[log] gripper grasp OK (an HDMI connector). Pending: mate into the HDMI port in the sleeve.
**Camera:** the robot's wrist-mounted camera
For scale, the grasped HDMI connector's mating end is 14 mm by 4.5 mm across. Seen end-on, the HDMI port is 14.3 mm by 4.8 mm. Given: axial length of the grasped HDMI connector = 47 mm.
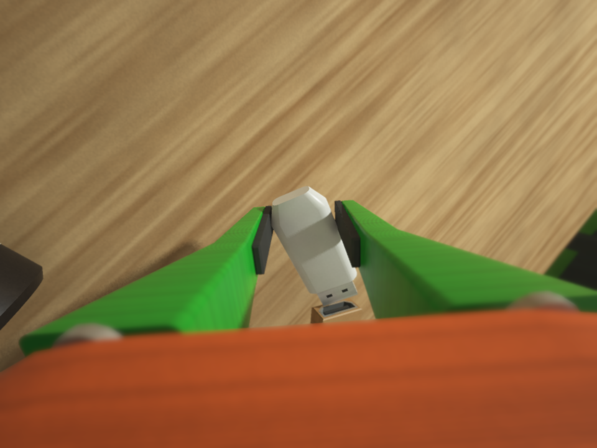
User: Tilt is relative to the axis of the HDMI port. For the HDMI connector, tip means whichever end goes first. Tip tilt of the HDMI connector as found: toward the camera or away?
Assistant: As found, the tip is tilted 17.8° away from the camera.
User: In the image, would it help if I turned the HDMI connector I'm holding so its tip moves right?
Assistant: No
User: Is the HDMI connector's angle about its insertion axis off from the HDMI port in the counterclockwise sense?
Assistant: No.
